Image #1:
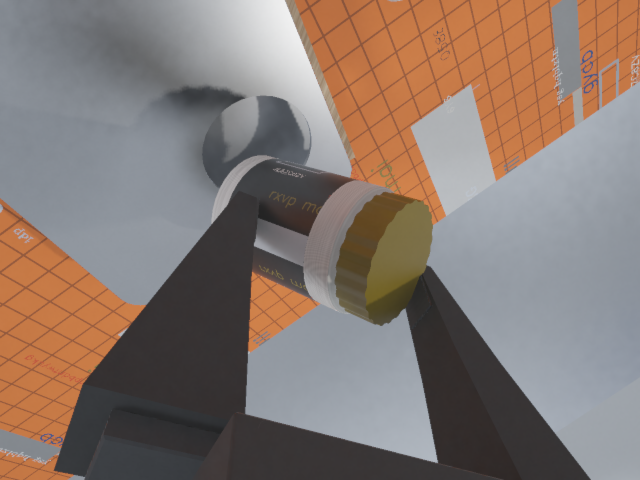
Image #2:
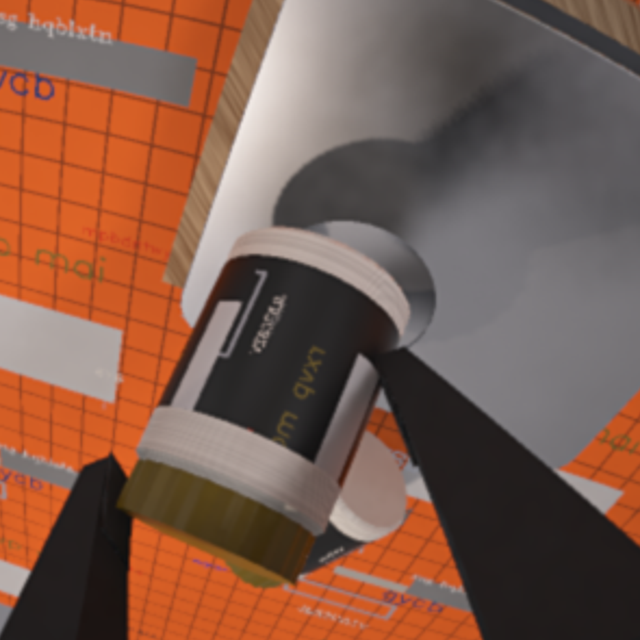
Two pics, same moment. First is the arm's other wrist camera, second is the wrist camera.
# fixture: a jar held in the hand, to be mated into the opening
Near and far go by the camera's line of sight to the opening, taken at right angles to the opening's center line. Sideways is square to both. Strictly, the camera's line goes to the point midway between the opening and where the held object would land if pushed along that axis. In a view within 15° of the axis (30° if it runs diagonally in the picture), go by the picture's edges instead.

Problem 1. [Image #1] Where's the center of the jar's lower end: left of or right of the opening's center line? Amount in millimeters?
Left, 15.6 mm
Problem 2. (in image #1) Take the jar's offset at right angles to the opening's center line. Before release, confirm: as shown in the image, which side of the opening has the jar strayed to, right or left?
Left
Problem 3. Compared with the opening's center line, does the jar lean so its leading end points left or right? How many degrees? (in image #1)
Left, 30.2 degrees
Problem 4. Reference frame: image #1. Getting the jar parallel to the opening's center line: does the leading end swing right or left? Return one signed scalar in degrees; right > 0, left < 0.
30.2
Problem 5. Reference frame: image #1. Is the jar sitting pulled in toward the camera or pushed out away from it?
Pushed out away from the camera, 11.9 mm.
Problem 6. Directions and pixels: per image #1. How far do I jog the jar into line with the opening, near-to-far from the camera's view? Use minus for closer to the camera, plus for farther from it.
-11.9 mm
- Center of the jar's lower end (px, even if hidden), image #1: (252, 209)
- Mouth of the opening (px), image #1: (259, 150)
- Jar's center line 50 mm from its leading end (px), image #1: (346, 244)
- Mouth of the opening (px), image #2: (349, 296)
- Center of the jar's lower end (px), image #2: (322, 278)
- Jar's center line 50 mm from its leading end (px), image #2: (245, 455)
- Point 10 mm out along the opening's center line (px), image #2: (344, 317)
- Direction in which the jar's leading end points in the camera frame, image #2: [0.40, -0.89, 0.20]
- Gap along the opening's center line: 19.0 mm
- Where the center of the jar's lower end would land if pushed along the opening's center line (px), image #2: (332, 239)
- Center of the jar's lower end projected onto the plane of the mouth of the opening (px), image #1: (240, 187)
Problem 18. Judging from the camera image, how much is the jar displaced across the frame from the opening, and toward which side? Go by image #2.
8.1 mm toward the left
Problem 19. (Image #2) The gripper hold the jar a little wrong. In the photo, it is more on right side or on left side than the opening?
Left side
